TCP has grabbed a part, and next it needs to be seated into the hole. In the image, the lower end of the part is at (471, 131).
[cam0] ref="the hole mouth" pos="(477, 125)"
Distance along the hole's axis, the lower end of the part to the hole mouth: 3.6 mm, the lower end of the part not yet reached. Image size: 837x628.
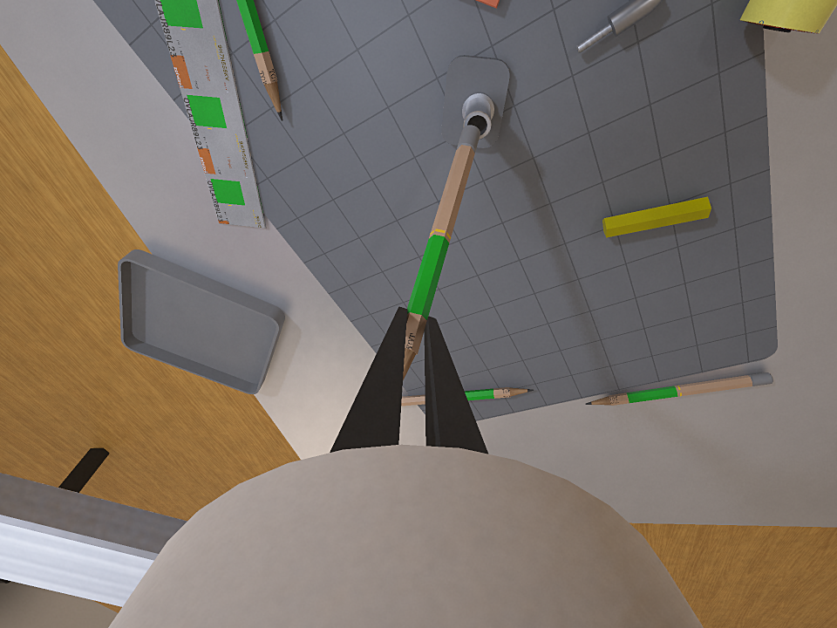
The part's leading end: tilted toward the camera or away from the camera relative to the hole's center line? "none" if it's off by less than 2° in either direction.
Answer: toward
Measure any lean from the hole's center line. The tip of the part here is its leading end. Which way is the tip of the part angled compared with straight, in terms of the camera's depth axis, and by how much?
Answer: Toward the camera, 25°
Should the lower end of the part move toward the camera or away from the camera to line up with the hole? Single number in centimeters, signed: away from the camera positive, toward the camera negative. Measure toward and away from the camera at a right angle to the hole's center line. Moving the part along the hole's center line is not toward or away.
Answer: -0.19
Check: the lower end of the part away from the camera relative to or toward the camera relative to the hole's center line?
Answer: away
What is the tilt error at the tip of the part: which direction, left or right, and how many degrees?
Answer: Right, 9°
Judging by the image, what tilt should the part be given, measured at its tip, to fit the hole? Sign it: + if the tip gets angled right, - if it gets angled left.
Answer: -9°
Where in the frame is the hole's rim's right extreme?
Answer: (487, 126)
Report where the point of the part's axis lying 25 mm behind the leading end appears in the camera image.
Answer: (461, 166)
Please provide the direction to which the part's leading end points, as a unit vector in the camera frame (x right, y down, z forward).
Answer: [0.26, -0.88, 0.39]
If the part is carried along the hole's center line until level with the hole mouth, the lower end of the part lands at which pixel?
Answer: (471, 129)
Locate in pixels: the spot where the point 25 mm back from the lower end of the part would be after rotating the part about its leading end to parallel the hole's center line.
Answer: (470, 147)
